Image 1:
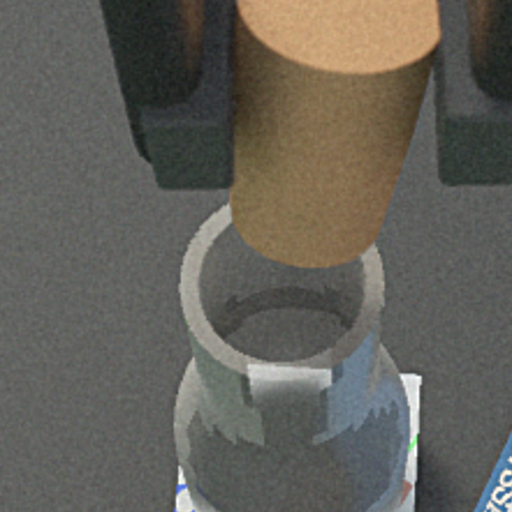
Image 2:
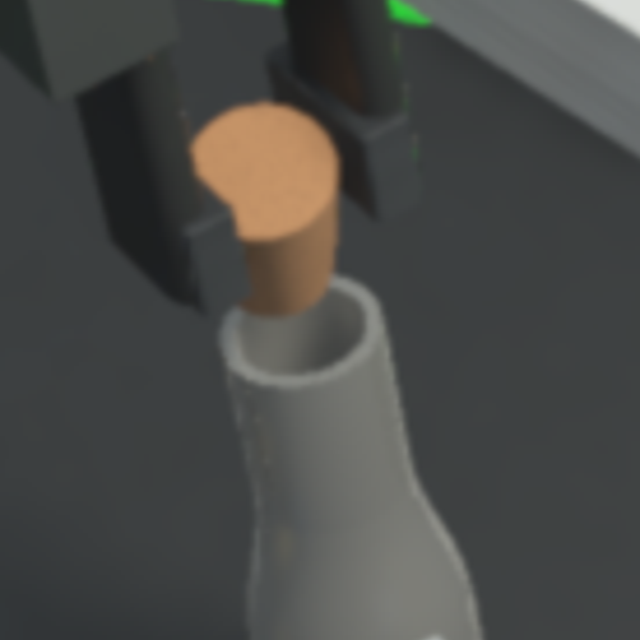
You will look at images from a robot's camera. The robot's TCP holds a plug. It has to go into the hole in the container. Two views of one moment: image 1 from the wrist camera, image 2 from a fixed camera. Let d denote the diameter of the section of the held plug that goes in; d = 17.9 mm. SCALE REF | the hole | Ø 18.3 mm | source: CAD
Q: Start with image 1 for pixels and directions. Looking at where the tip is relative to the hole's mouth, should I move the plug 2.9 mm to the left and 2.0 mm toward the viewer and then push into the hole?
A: No. Swing the plug's back end 9 degrees to the left and 22 degrees toward the viewer, pivoting on its tip. Then make that move, and guide it straight in.

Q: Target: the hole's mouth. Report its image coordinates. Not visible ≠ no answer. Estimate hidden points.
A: [281, 282]

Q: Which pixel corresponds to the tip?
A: [305, 211]

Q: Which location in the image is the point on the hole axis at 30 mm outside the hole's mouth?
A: [273, 171]

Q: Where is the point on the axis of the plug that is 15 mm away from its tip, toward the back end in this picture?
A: [324, 102]

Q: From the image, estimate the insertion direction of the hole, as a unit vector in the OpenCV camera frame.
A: [0.02, 0.40, 0.92]

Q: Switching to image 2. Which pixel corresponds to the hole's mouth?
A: [300, 329]

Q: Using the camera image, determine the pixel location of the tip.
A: [274, 265]

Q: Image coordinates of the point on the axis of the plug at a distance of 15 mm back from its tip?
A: [267, 214]

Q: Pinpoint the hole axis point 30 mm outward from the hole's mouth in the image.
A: [265, 161]

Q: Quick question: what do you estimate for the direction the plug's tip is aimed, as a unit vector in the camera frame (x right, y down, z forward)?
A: [0.02, 0.42, 0.90]

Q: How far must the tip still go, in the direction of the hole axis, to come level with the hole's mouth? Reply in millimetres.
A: 14.9 mm

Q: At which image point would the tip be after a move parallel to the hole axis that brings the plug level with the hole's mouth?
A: [292, 347]

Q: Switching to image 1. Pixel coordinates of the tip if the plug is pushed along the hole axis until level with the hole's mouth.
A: [307, 263]

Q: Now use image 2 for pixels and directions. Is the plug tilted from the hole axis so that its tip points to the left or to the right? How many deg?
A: left, 2 degrees

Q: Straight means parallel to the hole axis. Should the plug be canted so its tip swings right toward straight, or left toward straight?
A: Right
